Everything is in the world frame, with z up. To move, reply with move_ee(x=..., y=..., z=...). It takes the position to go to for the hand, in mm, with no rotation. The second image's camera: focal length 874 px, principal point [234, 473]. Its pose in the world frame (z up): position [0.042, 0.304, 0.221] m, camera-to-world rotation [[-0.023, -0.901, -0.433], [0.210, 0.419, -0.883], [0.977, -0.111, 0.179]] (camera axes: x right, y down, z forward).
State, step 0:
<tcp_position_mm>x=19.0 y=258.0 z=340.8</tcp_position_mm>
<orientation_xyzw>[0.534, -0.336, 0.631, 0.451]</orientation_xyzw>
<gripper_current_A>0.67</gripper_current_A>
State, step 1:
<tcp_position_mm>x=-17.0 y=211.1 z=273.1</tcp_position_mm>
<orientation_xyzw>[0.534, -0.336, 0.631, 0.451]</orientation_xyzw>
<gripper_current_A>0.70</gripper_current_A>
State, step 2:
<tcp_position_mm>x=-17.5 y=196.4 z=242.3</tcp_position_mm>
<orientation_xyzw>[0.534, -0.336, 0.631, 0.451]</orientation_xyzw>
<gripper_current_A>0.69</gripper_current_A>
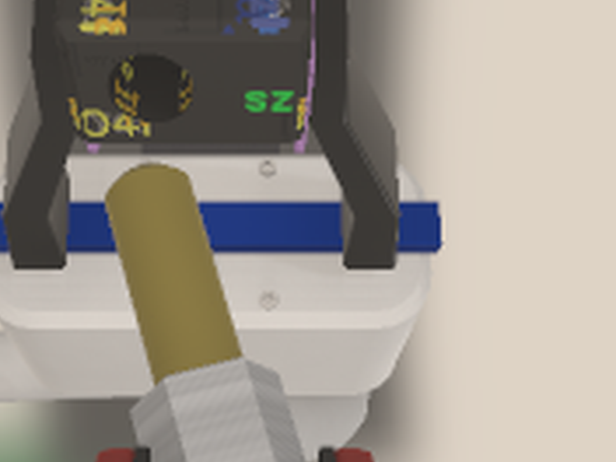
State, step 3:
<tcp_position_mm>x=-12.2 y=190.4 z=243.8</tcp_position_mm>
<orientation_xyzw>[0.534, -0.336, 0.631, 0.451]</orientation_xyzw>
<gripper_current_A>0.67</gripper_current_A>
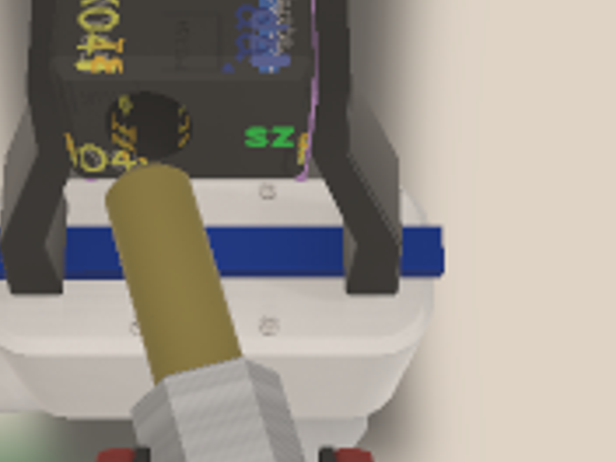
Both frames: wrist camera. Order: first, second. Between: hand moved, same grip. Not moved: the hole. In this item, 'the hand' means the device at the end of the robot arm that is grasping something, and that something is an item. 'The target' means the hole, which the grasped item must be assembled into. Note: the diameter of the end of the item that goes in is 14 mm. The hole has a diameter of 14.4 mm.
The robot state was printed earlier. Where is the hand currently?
x=-12.2 y=190.4 z=243.8
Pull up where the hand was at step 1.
x=-17.0 y=211.1 z=273.1
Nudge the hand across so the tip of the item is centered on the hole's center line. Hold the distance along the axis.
move_ee(x=-12.3, y=190.3, z=243.9)
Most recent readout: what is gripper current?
0.67 A
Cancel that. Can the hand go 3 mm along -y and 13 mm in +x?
move_ee(x=0.8, y=187.4, z=243.8)
